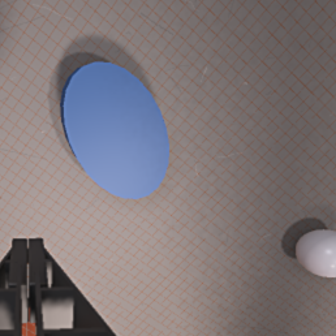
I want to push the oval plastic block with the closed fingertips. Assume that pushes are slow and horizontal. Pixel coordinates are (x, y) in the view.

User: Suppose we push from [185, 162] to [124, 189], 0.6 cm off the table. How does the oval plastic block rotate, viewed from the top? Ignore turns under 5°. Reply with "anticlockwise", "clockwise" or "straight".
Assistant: clockwise
